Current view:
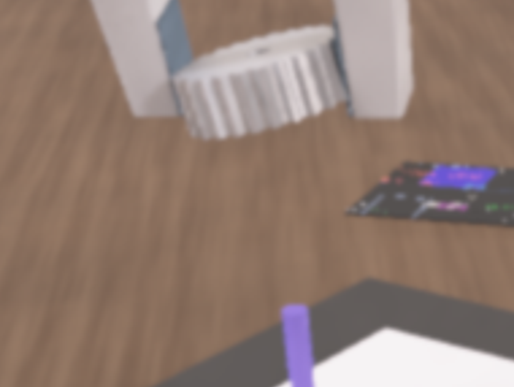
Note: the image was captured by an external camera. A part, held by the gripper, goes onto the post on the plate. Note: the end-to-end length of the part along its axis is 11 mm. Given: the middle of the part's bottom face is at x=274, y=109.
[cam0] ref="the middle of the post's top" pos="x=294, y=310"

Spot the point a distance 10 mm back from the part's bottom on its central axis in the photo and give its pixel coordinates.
x=258, y=58

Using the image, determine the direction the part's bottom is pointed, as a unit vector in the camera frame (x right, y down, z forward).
[0.23, 0.86, 0.46]

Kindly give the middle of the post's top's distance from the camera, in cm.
34.1 cm

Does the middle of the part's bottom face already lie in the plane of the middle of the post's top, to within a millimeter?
No

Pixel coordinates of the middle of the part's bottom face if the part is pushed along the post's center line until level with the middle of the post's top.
x=295, y=308

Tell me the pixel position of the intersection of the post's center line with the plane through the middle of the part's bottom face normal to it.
x=272, y=110

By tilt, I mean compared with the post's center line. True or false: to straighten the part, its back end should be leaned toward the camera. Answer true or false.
true

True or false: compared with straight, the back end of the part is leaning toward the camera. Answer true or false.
false

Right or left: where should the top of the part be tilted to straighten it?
right

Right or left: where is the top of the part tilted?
left

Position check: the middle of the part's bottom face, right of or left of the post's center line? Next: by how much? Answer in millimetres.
0.3 mm right
